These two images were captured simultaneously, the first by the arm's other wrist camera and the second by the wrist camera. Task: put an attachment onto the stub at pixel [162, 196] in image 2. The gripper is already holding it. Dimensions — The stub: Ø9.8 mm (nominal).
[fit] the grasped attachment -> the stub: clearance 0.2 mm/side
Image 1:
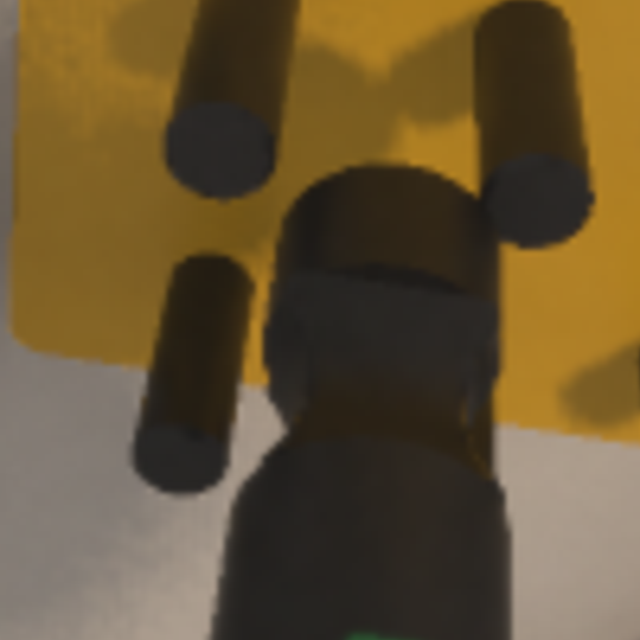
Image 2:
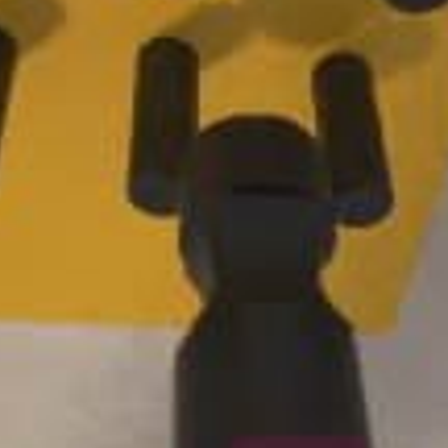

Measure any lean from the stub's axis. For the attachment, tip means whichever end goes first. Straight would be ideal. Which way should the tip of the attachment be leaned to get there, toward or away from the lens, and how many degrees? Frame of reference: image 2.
Toward the lens, 3°
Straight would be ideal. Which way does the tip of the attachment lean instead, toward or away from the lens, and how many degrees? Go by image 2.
Away from the lens, 3°
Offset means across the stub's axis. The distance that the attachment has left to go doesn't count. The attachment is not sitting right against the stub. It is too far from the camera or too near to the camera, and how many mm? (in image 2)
Too near to the camera, by 6 mm.
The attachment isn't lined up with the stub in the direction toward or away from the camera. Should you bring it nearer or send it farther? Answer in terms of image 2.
Farther
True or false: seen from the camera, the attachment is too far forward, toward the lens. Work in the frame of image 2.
True
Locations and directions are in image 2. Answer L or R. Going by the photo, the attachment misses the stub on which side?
R
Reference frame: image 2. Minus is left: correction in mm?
-12 mm
